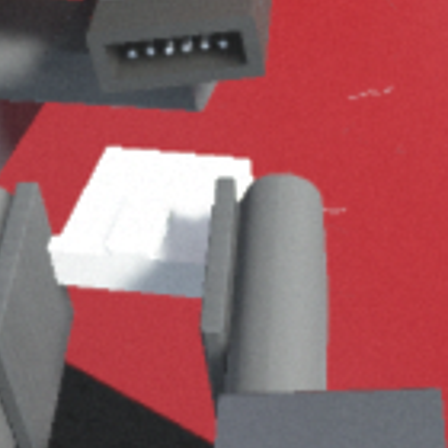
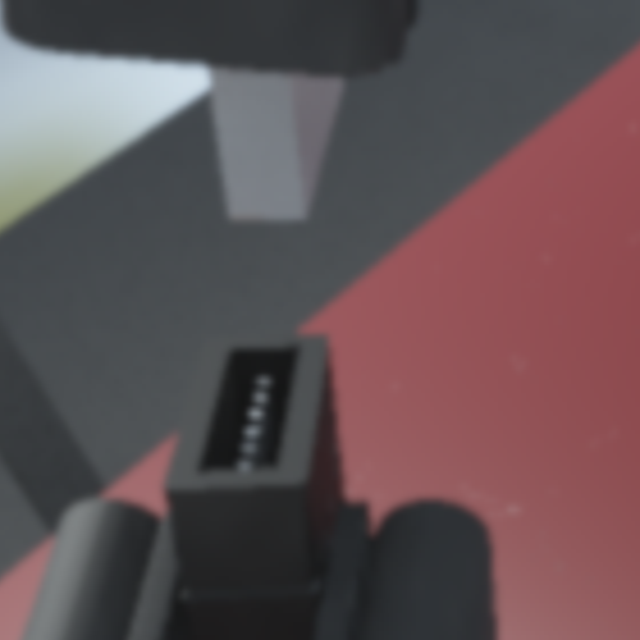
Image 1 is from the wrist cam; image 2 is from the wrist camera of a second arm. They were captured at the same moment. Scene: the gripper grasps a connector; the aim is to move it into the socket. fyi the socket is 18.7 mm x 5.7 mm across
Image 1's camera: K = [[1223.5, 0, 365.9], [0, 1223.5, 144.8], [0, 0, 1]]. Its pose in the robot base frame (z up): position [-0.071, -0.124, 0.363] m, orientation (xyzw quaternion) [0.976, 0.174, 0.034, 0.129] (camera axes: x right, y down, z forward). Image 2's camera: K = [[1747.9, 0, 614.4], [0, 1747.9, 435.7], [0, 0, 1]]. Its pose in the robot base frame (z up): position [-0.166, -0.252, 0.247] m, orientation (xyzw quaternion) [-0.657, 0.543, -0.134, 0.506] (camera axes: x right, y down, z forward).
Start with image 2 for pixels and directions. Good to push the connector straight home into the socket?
Not yet. Tilt the connector's rear end 11 deg farther from the camera, pivoting on its leading end. Twist it 5 deg counterclockwise, as seen from its rear end. Move the connector 4.9 mm left and 0.9 mm closer to the camera. Then guide it straight in.
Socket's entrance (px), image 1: (176, 55)
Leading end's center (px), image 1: (180, 168)
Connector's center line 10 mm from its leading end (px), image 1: (157, 221)
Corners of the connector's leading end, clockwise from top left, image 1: (108, 146), (249, 159), (252, 189), (114, 177)
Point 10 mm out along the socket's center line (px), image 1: (168, 96)
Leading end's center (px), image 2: (290, 149)
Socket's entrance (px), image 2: (251, 405)
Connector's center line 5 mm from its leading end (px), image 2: (282, 86)
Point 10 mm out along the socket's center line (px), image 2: (235, 283)
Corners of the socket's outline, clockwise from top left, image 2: (228, 348), (301, 345), (278, 468), (196, 472)
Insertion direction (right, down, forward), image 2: [0.01, 0.86, 0.51]
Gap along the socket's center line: 19.3 mm
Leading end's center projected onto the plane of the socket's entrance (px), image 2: (317, 391)
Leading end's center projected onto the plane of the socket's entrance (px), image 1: (195, 82)
